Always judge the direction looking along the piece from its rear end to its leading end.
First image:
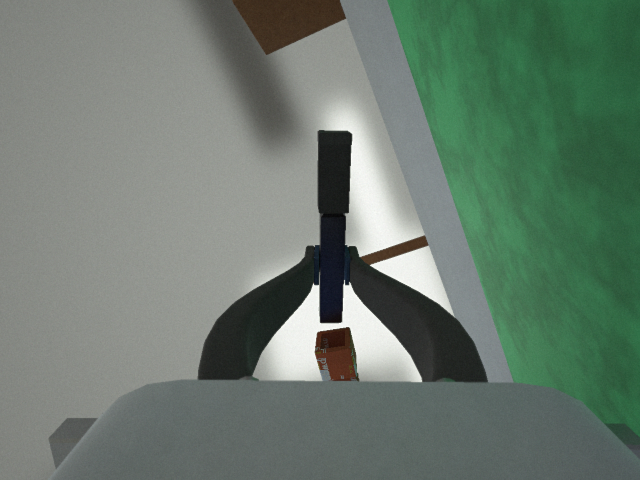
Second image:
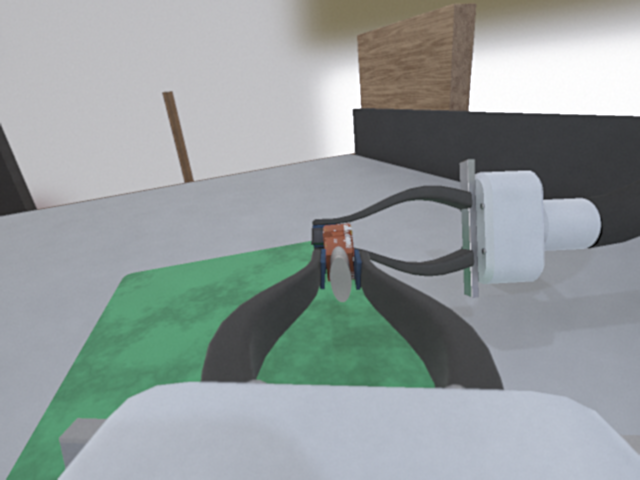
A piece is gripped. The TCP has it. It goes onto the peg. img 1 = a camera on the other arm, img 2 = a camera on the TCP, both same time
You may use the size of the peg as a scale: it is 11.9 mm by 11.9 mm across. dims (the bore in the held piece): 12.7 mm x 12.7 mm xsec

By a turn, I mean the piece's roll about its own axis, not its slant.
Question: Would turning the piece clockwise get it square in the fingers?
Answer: Yes
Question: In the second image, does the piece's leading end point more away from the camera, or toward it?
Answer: Away
